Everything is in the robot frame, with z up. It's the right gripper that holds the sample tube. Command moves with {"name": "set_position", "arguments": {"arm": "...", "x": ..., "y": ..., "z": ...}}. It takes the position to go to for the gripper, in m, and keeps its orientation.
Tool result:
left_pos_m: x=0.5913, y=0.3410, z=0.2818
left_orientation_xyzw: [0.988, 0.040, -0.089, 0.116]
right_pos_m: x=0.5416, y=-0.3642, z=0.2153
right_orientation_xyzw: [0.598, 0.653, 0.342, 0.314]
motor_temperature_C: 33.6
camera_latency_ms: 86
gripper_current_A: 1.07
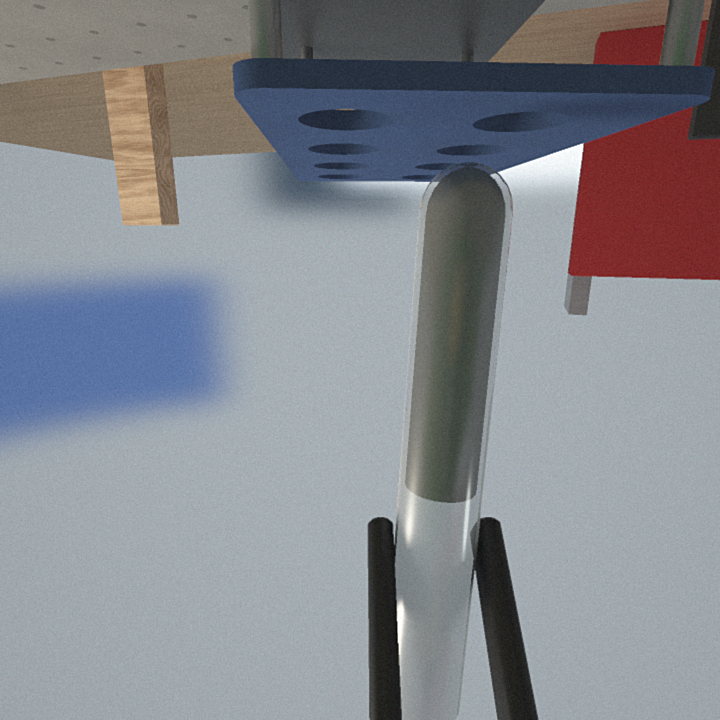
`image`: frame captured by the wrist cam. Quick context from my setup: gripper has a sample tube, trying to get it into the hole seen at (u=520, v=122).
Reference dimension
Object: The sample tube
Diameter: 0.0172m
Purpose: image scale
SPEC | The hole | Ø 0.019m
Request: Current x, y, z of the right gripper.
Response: x=0.5416, y=-0.3642, z=0.2153
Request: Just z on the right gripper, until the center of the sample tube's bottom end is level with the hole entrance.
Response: {"name": "set_position", "arguments": {"arm": "right", "x": 0.5416, "y": -0.3642, "z": 0.2062}}
